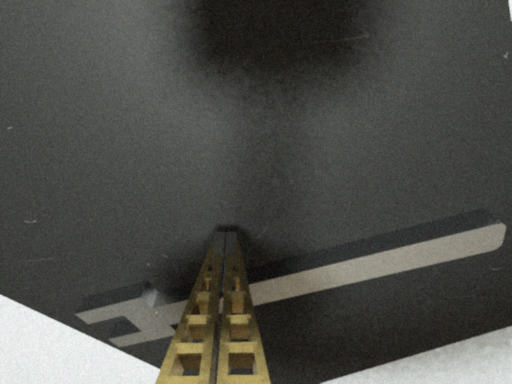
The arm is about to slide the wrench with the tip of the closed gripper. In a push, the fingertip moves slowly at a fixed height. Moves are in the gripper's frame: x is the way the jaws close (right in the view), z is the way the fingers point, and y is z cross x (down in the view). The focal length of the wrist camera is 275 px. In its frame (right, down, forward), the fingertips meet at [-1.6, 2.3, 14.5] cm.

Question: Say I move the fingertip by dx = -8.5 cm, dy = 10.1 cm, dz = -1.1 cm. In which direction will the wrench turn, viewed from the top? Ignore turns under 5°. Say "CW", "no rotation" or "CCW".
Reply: CCW
